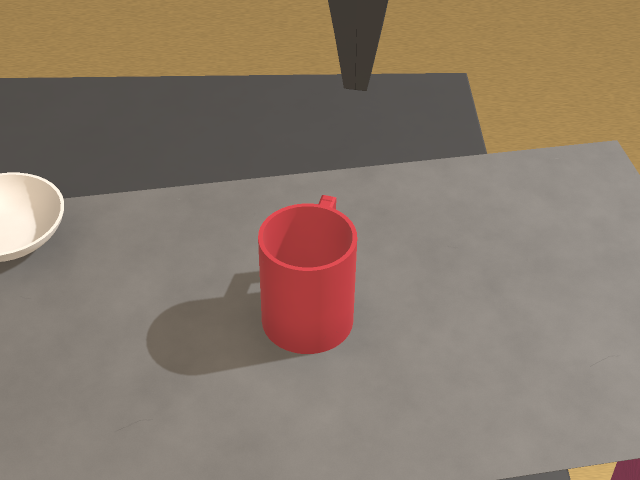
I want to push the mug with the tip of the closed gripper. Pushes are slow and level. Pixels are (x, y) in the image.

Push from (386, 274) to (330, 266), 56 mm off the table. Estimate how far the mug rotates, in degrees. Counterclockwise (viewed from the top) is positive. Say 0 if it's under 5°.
0
